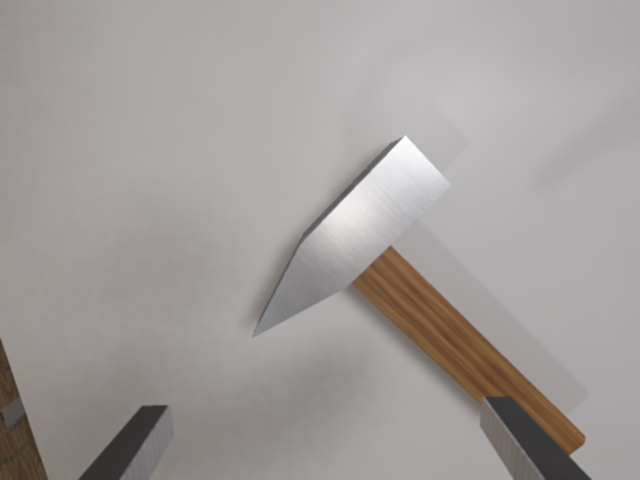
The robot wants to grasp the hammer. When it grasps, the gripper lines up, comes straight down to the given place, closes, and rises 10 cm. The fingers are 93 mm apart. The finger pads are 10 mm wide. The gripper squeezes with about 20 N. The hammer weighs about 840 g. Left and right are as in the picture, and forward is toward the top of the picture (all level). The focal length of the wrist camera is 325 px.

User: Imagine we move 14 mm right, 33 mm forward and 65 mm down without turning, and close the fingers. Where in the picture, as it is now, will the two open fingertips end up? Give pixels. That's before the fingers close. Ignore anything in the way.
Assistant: (256, 258) and (450, 253)

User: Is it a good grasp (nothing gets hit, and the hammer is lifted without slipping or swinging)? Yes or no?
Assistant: No

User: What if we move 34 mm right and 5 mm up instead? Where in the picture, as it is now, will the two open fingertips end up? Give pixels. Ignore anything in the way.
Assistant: (283, 432) and (608, 424)

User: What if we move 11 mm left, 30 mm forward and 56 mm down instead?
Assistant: (198, 269) and (403, 263)

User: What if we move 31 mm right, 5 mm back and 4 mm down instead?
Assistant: (277, 423) and (569, 416)

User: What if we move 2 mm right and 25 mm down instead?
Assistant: (207, 370) and (453, 364)

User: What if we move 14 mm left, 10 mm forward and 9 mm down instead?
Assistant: (139, 370) and (426, 362)

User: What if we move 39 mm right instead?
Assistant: (302, 419) and (610, 411)

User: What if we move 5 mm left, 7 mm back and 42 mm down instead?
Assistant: (205, 362) and (420, 357)
